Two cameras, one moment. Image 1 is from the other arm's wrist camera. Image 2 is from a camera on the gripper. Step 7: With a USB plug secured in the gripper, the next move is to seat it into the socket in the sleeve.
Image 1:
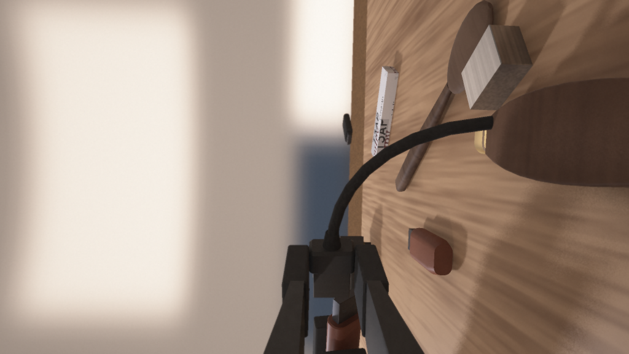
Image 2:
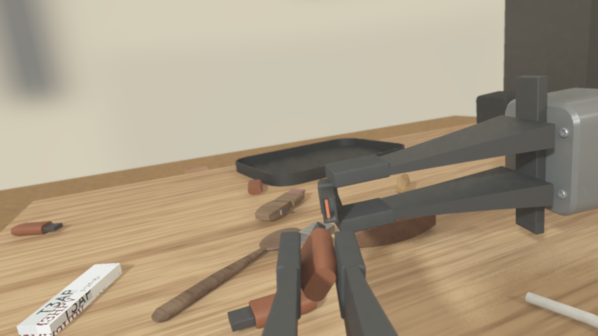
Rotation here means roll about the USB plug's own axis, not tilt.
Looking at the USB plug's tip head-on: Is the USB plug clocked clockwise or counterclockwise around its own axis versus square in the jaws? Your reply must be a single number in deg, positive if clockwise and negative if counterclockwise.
-30
